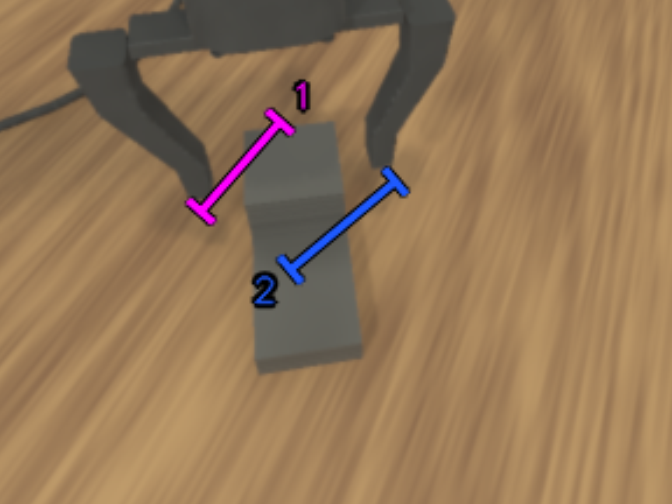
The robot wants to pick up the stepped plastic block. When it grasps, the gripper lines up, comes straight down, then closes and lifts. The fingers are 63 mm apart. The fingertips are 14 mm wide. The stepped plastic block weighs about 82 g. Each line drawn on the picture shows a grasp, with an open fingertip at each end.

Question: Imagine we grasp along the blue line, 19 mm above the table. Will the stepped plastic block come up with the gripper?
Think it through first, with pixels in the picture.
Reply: Open fingertips: [290, 269] and [395, 181]
Way in: clear.
The fingers overlap it by 16 mm from their tips.
They only catch its edge, so the first finger pushes it aside.
Answer: No
